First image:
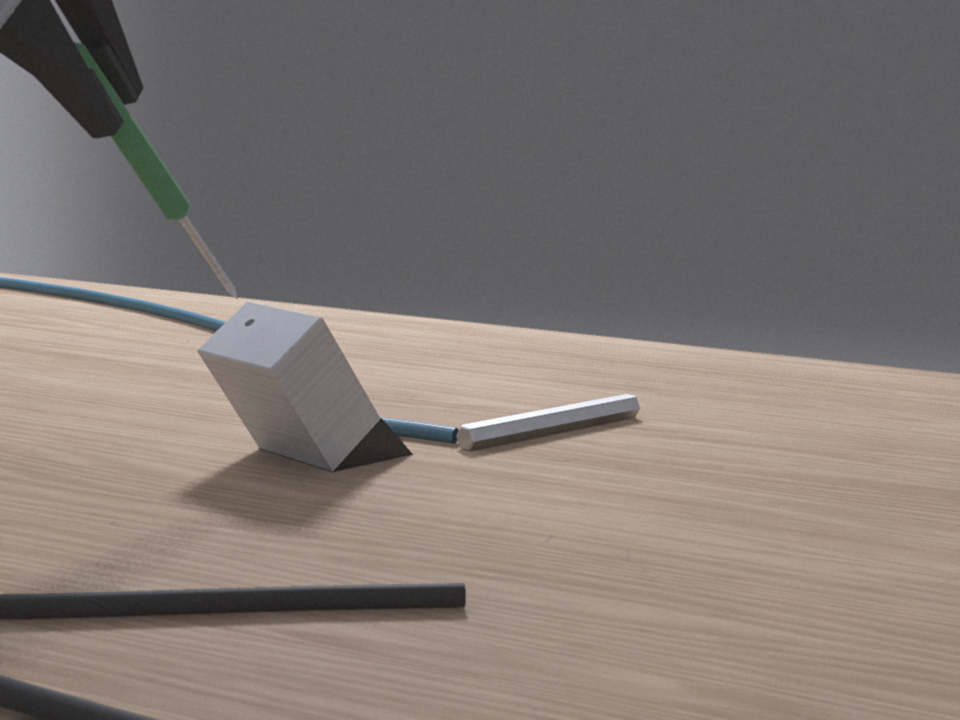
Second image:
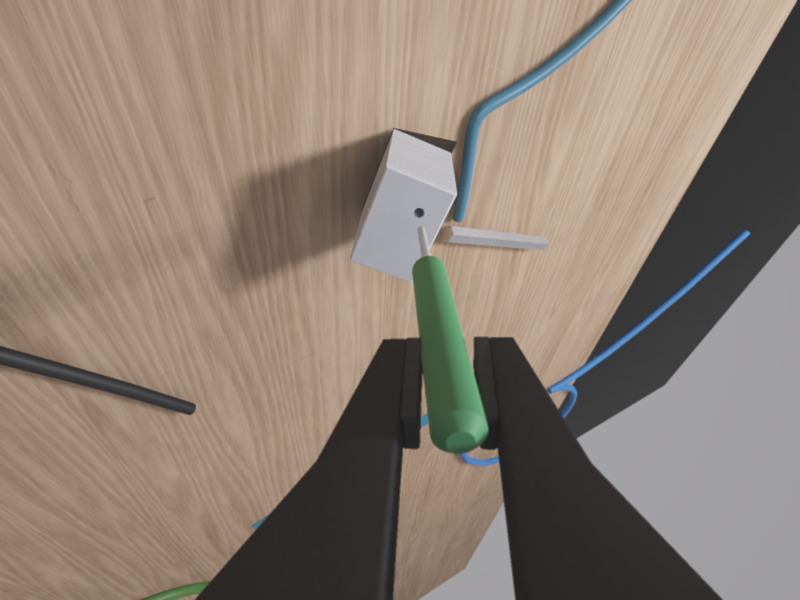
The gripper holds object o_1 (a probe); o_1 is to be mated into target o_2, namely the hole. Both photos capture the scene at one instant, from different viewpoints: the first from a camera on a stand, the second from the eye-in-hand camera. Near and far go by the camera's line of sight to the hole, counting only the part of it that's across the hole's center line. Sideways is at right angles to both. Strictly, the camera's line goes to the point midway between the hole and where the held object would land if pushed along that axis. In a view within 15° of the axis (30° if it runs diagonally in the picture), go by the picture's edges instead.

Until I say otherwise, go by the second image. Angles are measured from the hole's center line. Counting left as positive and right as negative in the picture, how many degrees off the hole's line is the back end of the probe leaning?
-4°

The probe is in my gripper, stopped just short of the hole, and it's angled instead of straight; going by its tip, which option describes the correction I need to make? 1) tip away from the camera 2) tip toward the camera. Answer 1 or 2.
2

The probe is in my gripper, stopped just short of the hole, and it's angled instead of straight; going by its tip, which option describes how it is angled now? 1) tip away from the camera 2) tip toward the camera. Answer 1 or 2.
1
